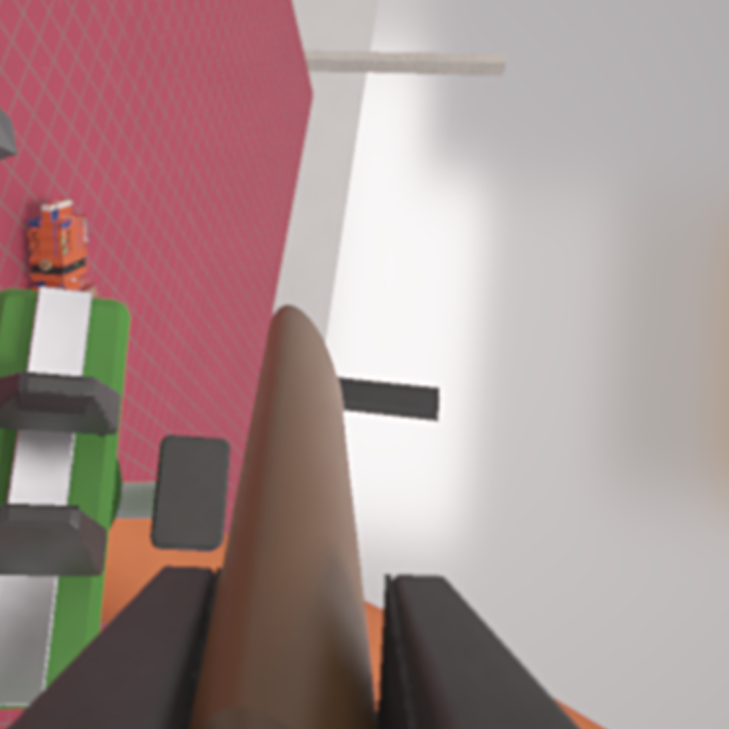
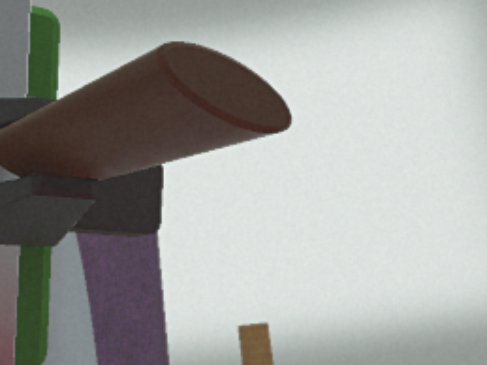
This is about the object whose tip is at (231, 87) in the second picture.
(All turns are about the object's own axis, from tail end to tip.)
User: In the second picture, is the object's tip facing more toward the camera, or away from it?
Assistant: Toward

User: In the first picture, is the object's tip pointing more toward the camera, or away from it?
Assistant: Away

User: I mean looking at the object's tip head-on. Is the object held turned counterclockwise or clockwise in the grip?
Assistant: Clockwise
